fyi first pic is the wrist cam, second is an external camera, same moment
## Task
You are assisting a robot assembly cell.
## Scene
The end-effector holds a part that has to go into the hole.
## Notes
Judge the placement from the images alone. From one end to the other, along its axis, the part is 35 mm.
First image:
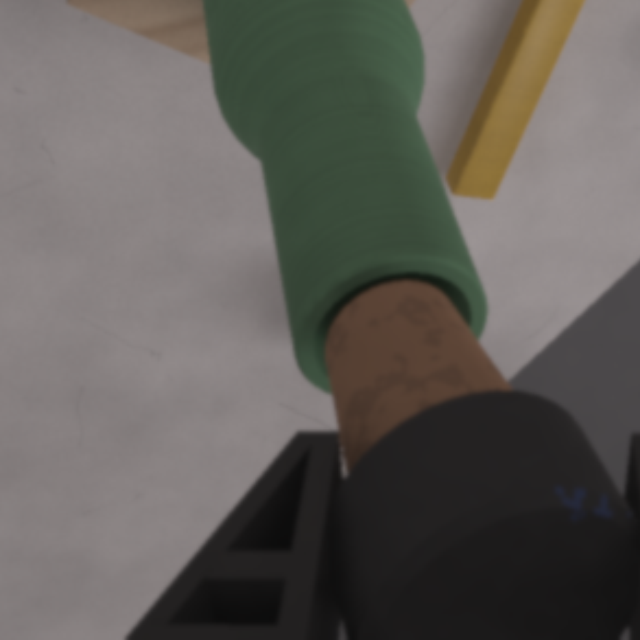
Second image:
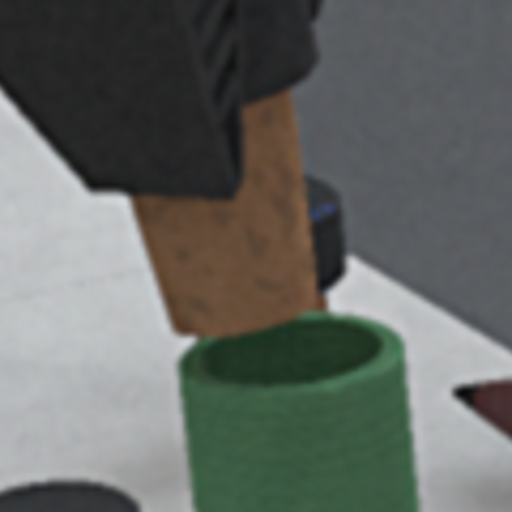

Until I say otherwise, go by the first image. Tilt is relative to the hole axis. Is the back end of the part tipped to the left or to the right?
right
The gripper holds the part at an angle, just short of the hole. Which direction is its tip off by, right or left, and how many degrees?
Left, 5 degrees
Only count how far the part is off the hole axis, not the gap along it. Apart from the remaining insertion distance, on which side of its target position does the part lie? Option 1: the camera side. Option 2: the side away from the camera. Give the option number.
1
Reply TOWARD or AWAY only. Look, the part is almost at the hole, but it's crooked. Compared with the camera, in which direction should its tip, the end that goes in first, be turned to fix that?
TOWARD
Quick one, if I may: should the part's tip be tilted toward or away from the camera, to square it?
Toward
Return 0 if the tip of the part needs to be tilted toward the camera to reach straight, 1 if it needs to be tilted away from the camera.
0
